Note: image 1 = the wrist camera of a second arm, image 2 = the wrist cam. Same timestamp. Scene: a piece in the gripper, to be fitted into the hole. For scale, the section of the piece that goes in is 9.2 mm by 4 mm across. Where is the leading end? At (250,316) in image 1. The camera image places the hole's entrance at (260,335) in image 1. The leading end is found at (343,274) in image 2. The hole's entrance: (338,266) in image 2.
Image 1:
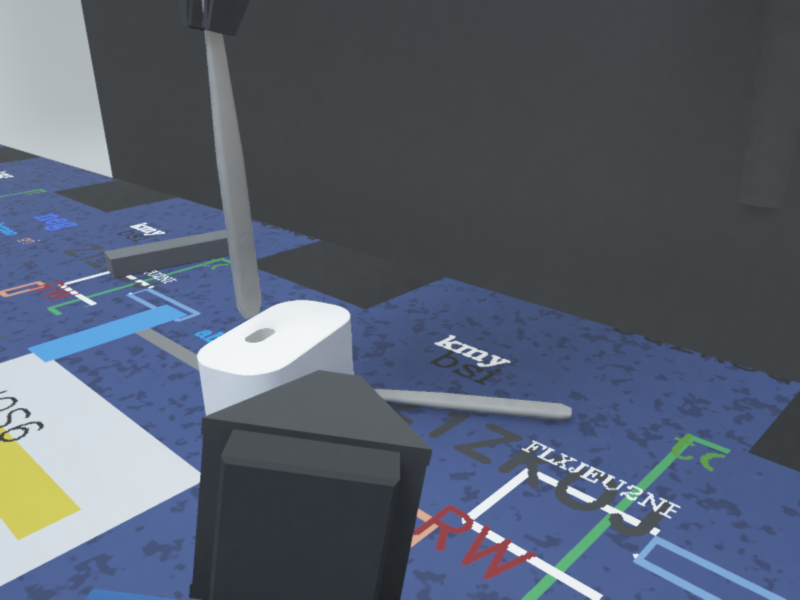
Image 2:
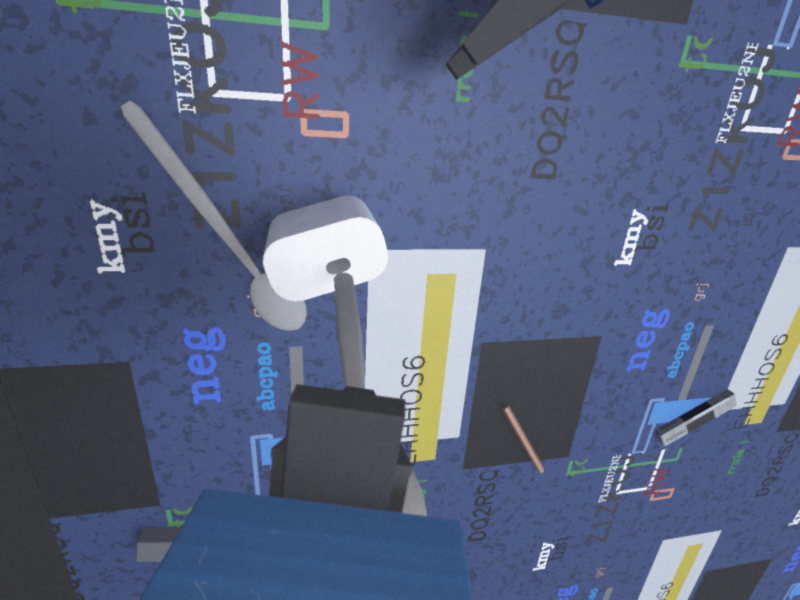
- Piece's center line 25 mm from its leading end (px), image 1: (241,243)
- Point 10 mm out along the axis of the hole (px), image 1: (257,308)
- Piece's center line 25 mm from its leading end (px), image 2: (345,301)
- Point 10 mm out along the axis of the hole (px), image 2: (340,273)
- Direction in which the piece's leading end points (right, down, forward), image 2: [-0.17, -0.50, 0.85]
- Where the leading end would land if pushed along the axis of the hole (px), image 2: (341,269)
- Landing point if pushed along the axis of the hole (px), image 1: (253,335)
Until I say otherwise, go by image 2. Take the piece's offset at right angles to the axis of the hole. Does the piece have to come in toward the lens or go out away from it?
in
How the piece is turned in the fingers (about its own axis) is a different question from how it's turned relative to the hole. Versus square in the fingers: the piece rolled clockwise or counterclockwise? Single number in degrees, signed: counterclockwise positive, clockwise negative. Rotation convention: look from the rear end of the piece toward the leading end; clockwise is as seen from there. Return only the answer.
8
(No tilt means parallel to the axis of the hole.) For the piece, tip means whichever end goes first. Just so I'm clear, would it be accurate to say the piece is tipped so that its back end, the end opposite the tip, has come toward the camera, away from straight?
No
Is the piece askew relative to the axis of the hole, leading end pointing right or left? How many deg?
3° right
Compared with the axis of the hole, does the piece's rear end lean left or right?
Left
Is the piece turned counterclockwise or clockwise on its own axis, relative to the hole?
Clockwise
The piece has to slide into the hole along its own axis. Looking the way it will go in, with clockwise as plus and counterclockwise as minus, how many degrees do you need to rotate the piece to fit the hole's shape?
-15°
